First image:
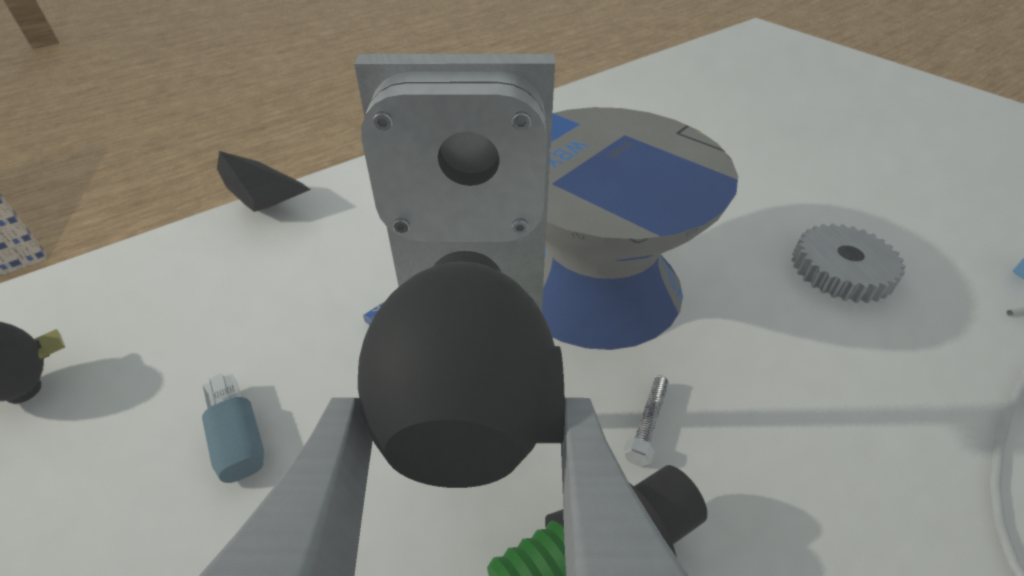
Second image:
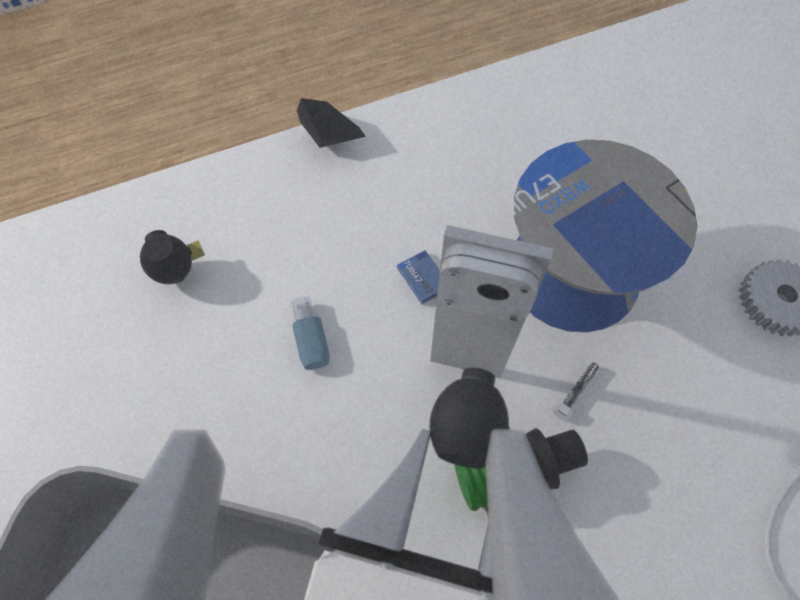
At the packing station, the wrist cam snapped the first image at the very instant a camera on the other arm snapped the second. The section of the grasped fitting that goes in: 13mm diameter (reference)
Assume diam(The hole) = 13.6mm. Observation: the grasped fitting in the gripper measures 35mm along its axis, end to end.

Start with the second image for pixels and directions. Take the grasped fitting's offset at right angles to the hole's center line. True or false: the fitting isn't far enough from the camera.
False
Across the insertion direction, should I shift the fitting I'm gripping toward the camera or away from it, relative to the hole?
I should shift it toward the camera.
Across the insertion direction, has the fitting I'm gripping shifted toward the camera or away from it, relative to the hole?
It has shifted away from the camera.
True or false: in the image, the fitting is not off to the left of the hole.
True
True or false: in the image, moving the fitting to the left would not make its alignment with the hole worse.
True
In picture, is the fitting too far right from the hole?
Yes
